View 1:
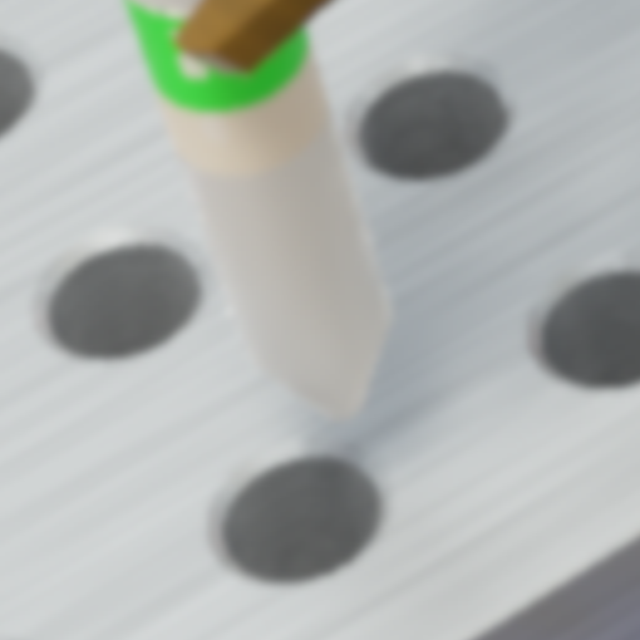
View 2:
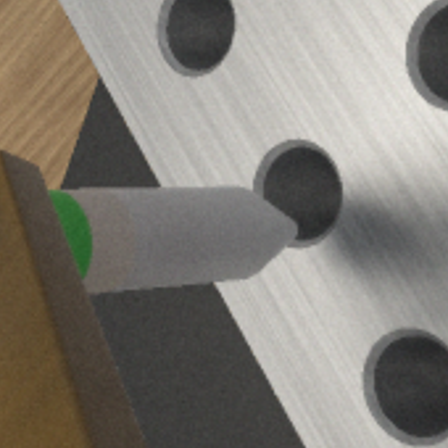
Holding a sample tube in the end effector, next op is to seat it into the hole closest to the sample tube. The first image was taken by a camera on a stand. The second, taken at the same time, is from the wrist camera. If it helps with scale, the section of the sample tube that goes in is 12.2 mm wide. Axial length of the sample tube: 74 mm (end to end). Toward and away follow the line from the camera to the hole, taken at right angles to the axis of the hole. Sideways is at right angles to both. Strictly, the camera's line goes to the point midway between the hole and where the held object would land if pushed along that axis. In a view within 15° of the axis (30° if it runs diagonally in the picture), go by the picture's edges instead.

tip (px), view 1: (342, 406)
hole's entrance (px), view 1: (299, 511)
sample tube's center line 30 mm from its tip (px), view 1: (266, 168)
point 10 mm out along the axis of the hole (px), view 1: (273, 436)
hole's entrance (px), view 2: (296, 193)
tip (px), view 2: (288, 230)
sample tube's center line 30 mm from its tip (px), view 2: (135, 238)
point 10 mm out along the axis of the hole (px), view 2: (251, 194)
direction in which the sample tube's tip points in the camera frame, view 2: [0.76, 0.00, 0.65]
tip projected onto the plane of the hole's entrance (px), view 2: (323, 228)
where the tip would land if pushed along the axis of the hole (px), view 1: (362, 464)
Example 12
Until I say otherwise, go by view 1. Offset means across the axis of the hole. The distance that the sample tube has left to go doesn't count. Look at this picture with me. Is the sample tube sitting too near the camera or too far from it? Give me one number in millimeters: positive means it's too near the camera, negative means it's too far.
-3 mm
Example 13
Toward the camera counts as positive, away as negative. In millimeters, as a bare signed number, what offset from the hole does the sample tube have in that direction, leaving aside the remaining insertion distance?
-3
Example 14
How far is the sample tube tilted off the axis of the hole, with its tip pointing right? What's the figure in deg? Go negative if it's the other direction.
0
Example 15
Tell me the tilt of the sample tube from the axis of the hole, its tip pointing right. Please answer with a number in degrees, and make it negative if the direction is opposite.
0
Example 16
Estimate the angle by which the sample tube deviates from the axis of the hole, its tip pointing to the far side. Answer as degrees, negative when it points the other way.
+1
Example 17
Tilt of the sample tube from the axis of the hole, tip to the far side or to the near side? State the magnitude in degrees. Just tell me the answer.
far side, 1°
